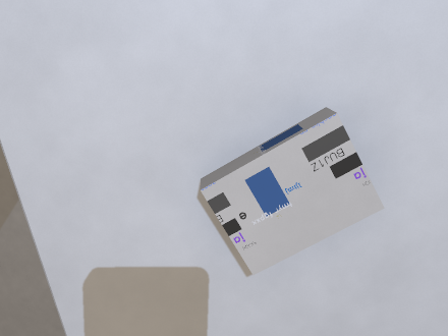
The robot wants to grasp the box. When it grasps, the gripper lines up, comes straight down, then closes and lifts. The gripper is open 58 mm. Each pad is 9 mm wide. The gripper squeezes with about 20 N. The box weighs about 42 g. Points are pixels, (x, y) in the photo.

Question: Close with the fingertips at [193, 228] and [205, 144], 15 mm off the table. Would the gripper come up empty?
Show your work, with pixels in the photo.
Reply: Way in: clear.
The fingers overlap it by 11 mm from their tips.
They meet a corner or a slope.
That's too steep for friction to hold.
Answer: Yes
